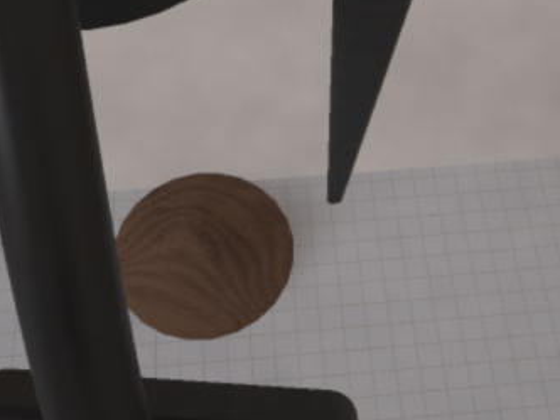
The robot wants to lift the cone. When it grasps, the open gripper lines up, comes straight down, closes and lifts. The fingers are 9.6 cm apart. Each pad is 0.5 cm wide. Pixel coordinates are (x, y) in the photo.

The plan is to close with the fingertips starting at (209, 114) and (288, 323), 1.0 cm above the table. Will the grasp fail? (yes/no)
yes
